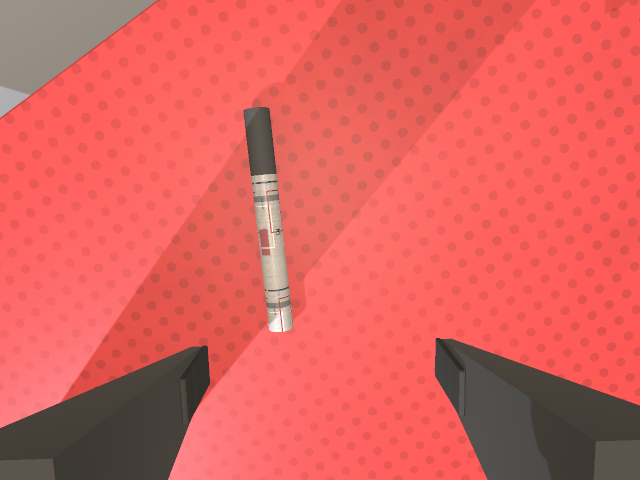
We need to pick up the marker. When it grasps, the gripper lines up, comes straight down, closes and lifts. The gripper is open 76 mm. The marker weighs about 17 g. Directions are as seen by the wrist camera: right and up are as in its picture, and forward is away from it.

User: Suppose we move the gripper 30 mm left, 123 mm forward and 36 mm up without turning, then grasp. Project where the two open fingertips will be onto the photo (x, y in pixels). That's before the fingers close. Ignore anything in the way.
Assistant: (211, 248) and (333, 245)

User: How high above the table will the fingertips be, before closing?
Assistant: 18 mm

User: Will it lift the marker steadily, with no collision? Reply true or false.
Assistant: false

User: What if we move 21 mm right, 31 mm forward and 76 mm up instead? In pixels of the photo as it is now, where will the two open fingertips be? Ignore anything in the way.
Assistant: (280, 155) and (467, 150)

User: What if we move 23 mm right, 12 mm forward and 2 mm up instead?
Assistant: (280, 348) and (488, 342)
